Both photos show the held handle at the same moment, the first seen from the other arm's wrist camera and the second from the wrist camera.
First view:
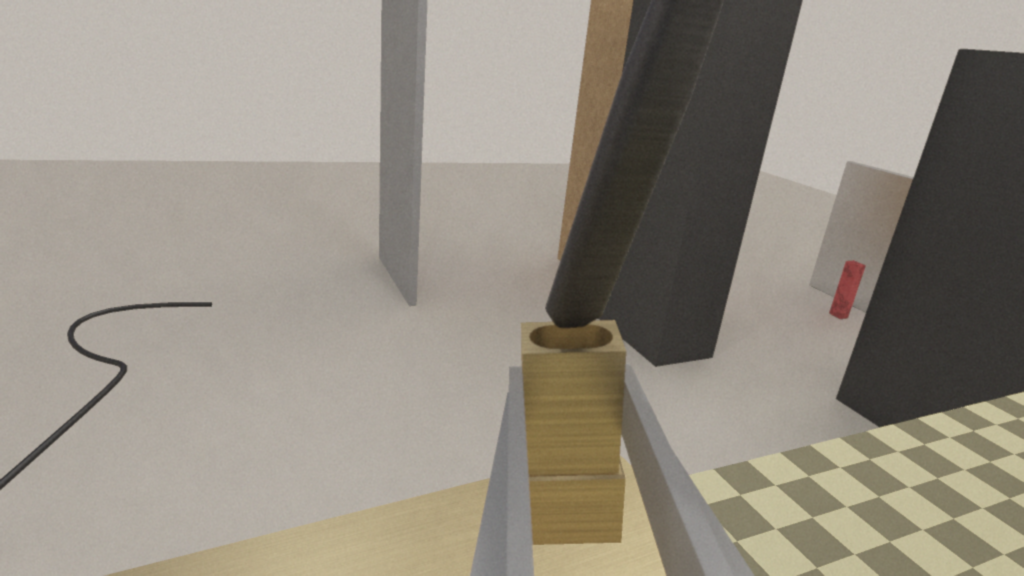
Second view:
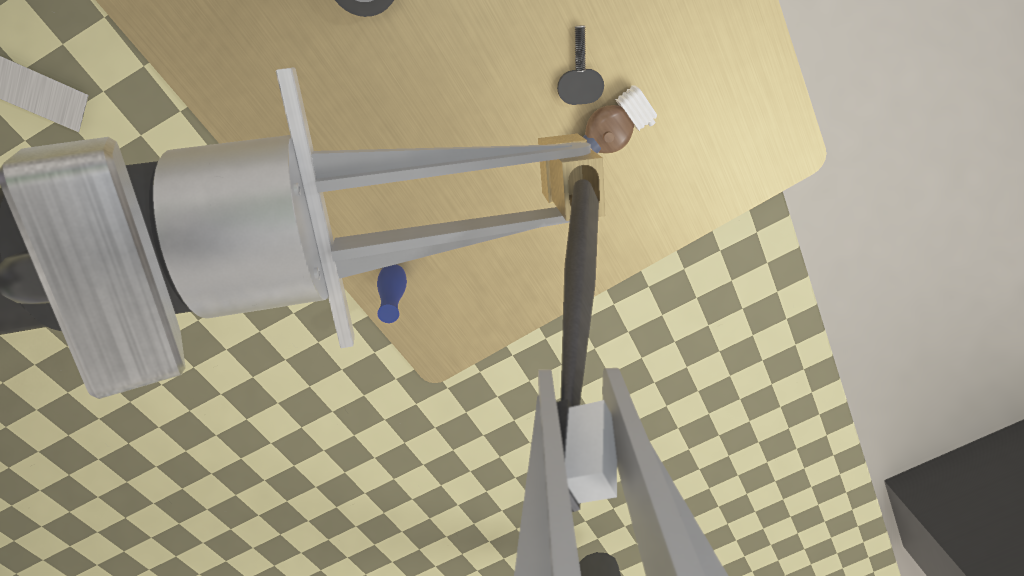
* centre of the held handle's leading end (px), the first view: [569, 321]
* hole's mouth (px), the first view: [570, 336]
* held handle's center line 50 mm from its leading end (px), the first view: [638, 136]
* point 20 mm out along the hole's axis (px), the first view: [572, 261]
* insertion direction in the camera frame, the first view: [0.02, 0.92, 0.39]
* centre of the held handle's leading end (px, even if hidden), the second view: [586, 191]
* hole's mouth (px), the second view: [584, 189]
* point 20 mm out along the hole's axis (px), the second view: [595, 201]
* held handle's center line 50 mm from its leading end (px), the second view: [581, 259]
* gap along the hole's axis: 3.9 mm
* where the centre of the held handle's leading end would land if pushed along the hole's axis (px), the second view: [584, 189]
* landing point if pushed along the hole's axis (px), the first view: [569, 335]
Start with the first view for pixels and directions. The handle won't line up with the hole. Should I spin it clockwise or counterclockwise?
Spin it 20° clockwise.
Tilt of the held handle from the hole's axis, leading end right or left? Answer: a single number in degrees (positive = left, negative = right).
15
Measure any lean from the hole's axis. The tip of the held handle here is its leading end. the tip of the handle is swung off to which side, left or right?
left
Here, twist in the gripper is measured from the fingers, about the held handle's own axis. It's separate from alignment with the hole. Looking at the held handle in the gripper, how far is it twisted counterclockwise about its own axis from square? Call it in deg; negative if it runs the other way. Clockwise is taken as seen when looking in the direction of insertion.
24
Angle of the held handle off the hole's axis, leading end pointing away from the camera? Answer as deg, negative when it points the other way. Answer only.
14
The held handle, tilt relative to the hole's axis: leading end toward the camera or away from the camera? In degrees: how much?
away, 14 degrees
